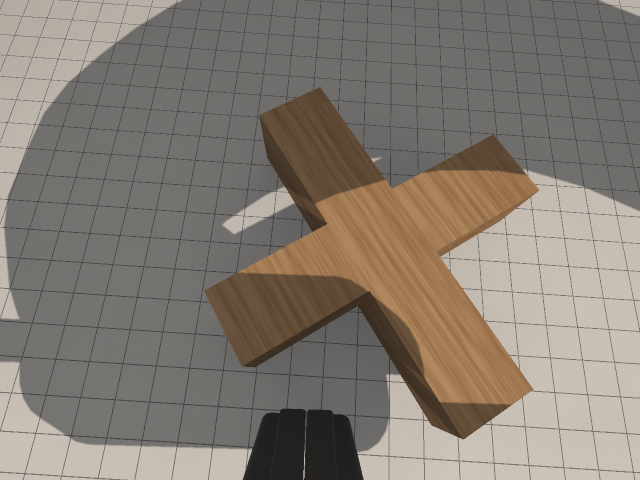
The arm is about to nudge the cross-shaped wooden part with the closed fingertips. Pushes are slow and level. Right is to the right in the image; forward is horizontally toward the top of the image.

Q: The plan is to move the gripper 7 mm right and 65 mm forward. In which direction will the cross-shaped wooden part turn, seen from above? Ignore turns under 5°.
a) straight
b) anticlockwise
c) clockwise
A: c
